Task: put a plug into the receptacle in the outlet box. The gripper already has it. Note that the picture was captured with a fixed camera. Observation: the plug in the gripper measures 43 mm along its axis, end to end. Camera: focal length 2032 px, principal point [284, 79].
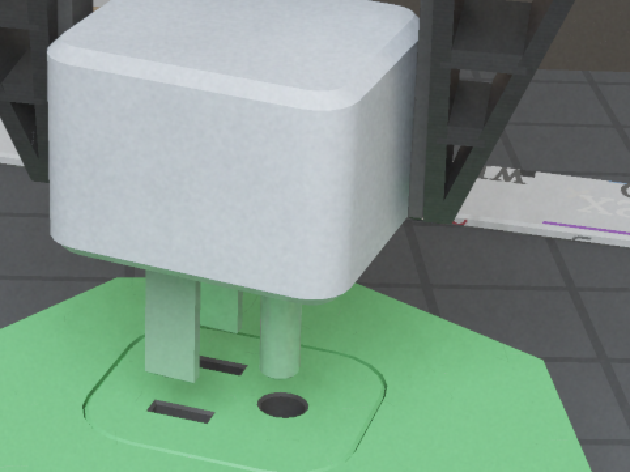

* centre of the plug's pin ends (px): [233, 361]
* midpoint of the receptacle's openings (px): [237, 395]
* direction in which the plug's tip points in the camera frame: [-0.03, 0.92, 0.39]
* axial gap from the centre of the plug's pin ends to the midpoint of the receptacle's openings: 7.8 mm
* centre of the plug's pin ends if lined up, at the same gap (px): [240, 339]
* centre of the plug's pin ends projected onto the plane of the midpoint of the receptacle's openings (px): [230, 417]
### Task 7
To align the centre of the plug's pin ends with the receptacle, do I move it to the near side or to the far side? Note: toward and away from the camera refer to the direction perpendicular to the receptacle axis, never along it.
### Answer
far side
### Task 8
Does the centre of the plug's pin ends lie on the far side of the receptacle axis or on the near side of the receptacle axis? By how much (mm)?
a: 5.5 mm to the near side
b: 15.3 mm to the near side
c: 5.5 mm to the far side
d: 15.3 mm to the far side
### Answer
a
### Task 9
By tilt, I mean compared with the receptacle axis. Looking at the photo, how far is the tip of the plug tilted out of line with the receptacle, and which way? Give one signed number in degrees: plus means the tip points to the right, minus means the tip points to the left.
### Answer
2°
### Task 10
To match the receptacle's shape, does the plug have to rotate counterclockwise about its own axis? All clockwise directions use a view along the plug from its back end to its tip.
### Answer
yes
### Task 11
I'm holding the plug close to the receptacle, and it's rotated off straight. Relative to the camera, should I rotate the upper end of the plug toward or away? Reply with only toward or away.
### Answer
away
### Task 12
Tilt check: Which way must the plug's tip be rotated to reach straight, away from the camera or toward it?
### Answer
The tip must be rotated 2° toward the camera.
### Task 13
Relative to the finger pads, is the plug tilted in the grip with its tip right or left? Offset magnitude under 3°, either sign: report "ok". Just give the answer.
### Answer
ok
